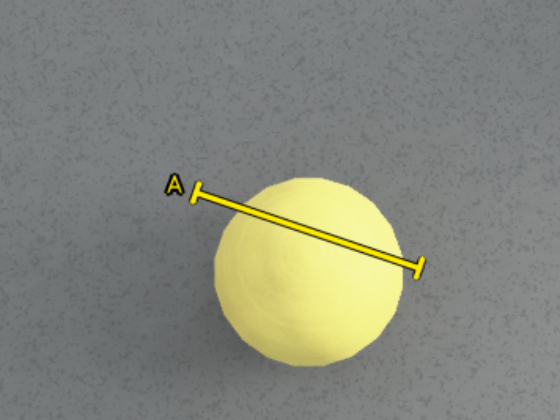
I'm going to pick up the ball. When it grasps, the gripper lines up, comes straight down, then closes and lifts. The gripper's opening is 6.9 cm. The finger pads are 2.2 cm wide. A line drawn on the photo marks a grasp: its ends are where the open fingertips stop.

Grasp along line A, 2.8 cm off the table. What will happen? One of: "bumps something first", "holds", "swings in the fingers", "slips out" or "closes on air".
holds
